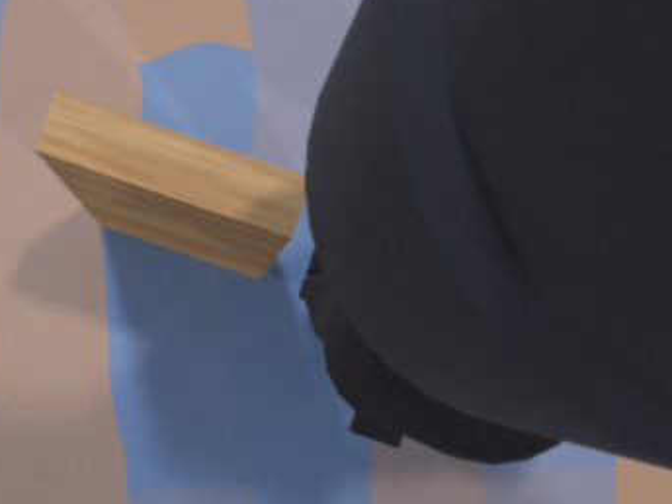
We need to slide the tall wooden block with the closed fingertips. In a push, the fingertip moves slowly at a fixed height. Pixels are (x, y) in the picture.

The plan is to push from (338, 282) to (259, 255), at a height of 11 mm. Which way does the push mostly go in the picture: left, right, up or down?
left

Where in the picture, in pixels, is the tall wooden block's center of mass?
(181, 206)

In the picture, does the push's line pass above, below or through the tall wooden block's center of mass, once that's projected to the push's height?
Through it

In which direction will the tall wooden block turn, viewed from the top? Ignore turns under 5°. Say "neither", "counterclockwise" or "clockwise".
neither
